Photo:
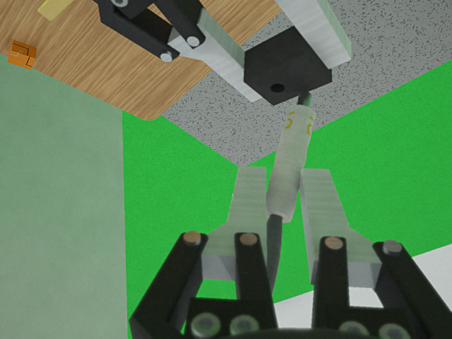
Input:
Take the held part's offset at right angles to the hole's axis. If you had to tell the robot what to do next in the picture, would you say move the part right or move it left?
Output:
I'd say move it left.
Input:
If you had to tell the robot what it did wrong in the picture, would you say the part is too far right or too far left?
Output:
I'd say it's too far right.
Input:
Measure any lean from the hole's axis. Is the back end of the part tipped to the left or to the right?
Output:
left
